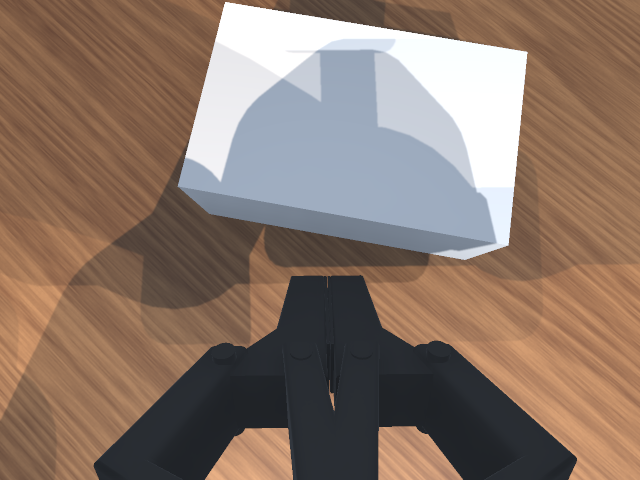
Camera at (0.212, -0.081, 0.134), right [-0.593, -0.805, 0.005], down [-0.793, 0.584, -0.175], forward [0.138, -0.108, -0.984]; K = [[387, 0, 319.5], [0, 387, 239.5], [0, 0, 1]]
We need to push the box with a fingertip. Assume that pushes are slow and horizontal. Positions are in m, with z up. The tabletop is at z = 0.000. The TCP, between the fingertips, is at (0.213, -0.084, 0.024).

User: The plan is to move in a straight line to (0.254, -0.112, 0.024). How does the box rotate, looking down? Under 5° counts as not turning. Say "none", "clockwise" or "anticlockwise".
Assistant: clockwise

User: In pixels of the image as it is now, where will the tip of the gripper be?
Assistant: (317, 132)

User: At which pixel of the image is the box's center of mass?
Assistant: (353, 140)

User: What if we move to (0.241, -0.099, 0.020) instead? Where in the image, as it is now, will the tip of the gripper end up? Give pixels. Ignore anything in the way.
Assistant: (309, 194)

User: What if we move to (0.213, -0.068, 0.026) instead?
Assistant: (279, 333)

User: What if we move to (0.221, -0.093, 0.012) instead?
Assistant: (332, 263)

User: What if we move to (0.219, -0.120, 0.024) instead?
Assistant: (410, 208)

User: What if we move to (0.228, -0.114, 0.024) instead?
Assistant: (377, 195)
